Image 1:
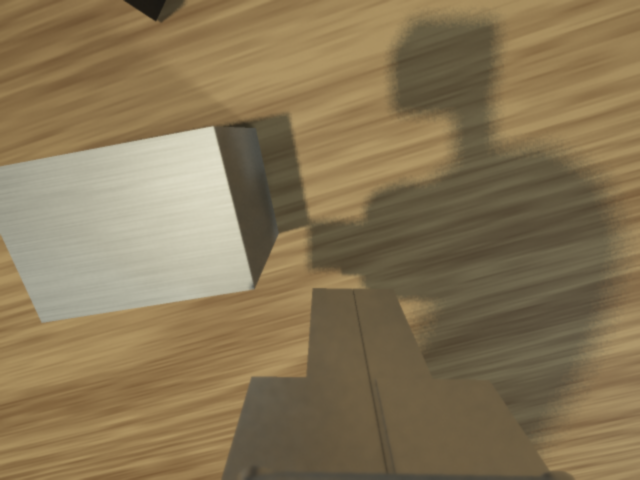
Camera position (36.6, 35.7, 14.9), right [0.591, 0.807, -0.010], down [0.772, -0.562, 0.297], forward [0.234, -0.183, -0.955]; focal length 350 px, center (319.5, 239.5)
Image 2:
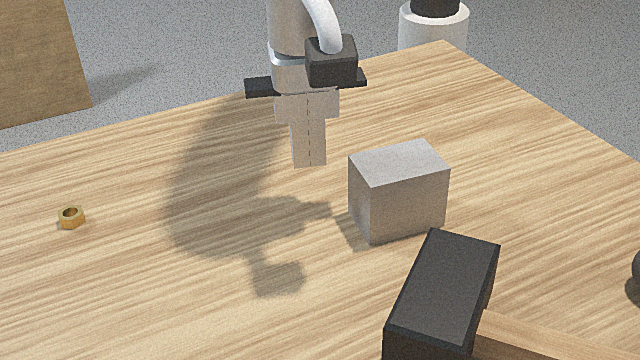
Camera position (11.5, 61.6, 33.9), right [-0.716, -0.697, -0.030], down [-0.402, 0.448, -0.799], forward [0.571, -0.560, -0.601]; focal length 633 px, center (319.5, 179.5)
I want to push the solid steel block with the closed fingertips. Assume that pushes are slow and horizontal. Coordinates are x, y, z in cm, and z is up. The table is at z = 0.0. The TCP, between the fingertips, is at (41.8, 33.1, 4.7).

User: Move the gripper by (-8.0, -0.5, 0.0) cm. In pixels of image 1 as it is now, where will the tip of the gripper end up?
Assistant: (170, 113)

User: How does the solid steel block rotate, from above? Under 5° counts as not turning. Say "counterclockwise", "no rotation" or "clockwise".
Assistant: counterclockwise

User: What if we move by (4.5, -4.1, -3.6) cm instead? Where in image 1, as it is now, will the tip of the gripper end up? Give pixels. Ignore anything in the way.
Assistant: (328, 388)

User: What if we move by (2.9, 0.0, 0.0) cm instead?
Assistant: (399, 373)

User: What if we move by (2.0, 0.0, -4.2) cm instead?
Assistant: (369, 299)
